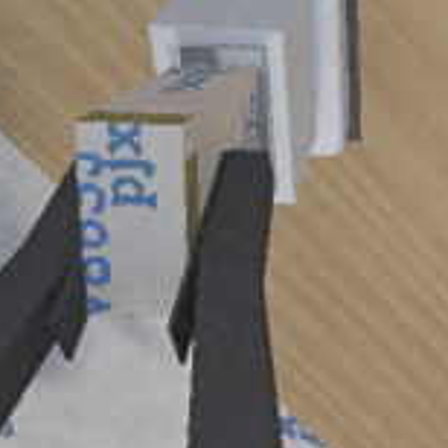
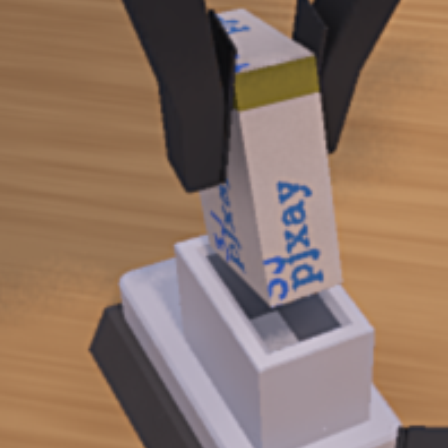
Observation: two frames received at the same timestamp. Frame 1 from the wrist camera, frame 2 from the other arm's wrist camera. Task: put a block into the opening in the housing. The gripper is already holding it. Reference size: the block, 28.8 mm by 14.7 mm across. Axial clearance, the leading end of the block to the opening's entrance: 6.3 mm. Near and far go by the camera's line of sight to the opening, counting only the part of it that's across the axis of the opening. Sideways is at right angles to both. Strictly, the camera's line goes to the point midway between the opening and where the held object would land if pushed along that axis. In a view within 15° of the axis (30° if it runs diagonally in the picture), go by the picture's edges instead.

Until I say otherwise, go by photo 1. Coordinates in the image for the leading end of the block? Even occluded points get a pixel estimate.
(218, 141)
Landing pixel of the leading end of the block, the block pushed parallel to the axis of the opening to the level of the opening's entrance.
(226, 124)
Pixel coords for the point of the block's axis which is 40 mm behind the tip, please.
(144, 211)
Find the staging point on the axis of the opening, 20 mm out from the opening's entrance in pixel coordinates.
(197, 176)
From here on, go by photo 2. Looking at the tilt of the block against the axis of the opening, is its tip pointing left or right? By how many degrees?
Right, 6°
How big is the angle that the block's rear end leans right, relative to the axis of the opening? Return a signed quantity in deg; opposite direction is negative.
-6
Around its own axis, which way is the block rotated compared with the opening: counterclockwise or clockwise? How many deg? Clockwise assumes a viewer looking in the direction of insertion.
0°
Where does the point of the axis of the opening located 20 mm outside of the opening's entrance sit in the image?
(270, 208)
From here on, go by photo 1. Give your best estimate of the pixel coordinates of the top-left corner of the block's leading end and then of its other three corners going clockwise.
(178, 66), (253, 69), (256, 212), (183, 210)
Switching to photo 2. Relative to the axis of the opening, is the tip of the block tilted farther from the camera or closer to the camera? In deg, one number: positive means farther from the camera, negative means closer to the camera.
-15
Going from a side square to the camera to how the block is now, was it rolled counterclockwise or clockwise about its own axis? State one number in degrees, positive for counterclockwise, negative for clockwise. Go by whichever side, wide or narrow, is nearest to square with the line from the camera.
21
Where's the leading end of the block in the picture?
(274, 265)
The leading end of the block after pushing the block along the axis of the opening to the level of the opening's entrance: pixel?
(275, 288)
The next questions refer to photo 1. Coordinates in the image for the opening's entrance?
(225, 120)
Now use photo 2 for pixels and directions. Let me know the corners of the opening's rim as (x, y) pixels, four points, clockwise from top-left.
(204, 250), (274, 229), (342, 321), (270, 346)
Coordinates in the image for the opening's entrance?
(272, 285)
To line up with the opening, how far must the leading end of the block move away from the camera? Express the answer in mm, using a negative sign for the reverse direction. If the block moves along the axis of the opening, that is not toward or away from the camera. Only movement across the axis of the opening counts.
0.9
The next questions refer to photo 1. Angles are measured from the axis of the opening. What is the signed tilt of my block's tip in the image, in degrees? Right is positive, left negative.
7°
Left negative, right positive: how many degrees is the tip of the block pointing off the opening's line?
7°
